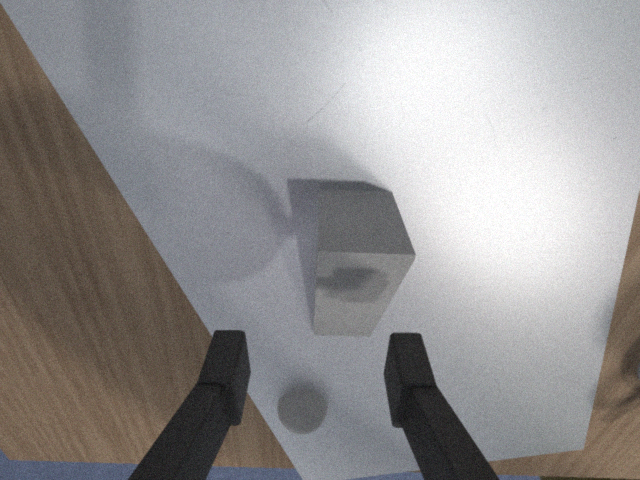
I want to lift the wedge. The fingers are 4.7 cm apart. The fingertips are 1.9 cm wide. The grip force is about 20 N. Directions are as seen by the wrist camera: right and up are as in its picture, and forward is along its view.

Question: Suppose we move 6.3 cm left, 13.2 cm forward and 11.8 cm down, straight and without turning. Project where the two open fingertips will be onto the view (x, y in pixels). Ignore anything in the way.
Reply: (195, 462) and (262, 462)

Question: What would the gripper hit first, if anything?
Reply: Nothing
